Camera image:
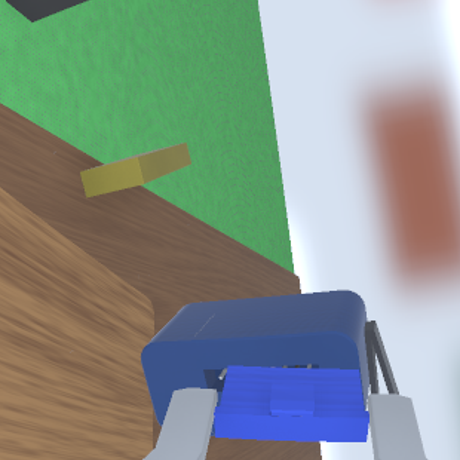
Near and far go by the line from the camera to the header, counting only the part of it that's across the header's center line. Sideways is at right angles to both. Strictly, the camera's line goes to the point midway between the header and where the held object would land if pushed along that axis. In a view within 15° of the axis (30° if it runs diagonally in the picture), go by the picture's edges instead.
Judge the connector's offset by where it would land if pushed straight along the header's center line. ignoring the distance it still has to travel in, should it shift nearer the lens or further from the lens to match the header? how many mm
further from the lens, 9.5 mm

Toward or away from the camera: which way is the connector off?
Toward the camera

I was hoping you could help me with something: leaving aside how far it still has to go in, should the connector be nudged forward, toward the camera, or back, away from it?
back

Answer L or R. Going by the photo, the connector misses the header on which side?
R

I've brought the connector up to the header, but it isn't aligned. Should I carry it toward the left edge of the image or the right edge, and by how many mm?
The left edge, 6.3 mm

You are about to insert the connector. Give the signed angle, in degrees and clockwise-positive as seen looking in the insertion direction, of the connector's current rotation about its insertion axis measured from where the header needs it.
+11°

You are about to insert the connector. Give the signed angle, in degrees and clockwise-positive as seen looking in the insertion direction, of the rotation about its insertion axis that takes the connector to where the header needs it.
-11°

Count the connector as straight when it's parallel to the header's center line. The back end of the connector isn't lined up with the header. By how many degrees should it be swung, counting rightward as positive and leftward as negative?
-11°

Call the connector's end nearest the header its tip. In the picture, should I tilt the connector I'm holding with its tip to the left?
No

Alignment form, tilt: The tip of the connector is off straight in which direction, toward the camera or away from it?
The tip is off straight by 3° toward the camera.

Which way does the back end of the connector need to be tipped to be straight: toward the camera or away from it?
The back end needs to be tipped toward the camera.

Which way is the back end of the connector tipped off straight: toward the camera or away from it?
The back end is tipped away from the camera.
